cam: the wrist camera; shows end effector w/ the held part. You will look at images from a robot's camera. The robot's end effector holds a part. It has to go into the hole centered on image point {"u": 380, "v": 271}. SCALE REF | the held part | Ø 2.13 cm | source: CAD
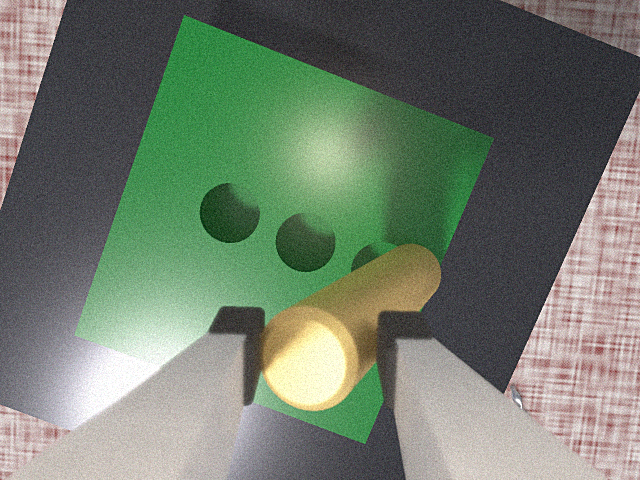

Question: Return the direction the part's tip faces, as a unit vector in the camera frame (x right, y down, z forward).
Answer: [0.33, -0.11, 0.94]
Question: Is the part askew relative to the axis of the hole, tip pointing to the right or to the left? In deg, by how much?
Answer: Right, 18.9°
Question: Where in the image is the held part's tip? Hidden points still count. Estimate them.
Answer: [412, 272]
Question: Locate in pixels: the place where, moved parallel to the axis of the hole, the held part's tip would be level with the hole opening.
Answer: [410, 271]
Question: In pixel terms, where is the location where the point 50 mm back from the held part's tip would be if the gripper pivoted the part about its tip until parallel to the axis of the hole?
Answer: [436, 306]
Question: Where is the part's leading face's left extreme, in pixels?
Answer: [388, 271]
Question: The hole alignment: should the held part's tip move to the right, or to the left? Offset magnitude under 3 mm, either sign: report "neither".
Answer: Left
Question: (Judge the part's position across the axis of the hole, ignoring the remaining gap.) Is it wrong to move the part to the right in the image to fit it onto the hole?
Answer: Yes
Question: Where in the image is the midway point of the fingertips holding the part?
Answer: [320, 335]
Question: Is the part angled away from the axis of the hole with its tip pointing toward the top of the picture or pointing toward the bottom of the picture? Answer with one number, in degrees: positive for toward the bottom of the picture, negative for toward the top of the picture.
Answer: 0.8
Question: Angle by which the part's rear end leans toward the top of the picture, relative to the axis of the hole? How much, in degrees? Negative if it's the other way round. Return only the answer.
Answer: 0.8
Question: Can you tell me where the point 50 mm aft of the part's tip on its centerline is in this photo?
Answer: [377, 301]
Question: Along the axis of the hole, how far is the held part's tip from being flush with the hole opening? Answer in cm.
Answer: Unclear when looking along the axis: roughly 0.00 to 0.70 cm. A side view would help.
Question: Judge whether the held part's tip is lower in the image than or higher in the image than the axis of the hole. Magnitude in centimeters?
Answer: Higher, 0.02 cm
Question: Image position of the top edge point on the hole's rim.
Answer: [381, 241]
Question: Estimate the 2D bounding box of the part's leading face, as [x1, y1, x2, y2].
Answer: [388, 248, 436, 296]
